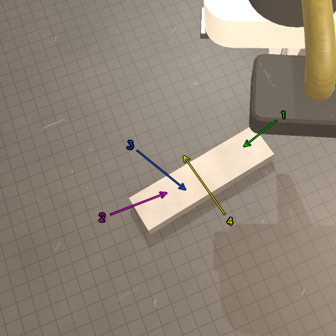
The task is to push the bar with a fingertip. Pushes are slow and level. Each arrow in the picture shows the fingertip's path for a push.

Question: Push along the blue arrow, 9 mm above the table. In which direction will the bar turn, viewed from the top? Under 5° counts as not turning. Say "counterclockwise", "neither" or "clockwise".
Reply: counterclockwise
